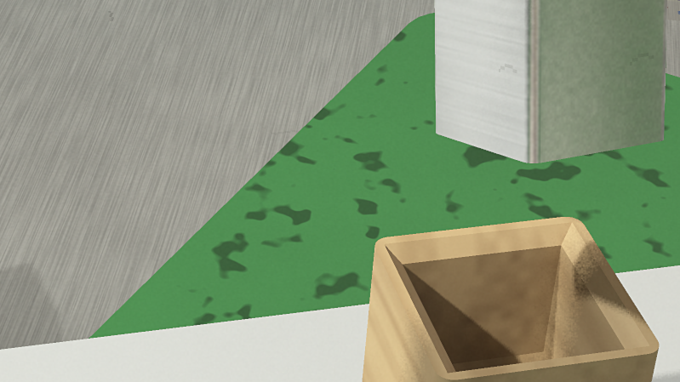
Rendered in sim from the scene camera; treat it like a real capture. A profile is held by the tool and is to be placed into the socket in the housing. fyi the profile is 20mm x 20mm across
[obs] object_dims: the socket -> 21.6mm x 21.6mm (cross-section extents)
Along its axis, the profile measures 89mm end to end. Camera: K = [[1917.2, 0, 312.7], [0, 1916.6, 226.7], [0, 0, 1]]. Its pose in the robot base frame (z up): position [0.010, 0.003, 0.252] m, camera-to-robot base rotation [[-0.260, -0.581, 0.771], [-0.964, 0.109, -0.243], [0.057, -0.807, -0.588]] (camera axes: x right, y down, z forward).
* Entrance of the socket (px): (513, 293)
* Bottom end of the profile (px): (548, 135)
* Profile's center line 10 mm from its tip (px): (548, 52)
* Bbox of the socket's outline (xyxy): [403, 232, 628, 360]
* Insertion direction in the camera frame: [-0.06, 0.81, 0.59]
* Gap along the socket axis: 21.2 mm
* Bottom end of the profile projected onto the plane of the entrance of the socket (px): (526, 277)
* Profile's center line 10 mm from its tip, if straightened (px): (559, 63)
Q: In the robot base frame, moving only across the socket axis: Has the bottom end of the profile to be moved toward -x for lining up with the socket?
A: Yes
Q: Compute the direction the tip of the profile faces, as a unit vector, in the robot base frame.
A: [-0.35, 0.01, -0.94]
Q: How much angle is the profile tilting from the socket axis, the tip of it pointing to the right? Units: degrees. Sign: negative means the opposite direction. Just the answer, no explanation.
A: 8
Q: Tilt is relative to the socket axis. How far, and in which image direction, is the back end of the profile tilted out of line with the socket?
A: 8° to the left
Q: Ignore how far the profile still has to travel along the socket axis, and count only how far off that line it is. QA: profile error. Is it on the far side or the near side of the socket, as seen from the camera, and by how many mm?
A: Far side, 3.7 mm
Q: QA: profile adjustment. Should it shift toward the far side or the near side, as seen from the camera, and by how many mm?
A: Near side, 3.7 mm
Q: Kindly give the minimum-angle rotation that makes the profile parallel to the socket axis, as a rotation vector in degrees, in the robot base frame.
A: [-1, -21, 0]
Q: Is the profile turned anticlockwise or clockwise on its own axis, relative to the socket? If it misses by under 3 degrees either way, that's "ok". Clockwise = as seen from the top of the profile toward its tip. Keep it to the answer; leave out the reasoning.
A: Anticlockwise
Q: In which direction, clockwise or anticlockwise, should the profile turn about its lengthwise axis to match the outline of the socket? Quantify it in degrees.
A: 15 degrees clockwise
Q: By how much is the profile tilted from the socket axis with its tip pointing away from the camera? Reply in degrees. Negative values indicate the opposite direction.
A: -19
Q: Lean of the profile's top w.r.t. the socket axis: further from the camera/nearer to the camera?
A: Further
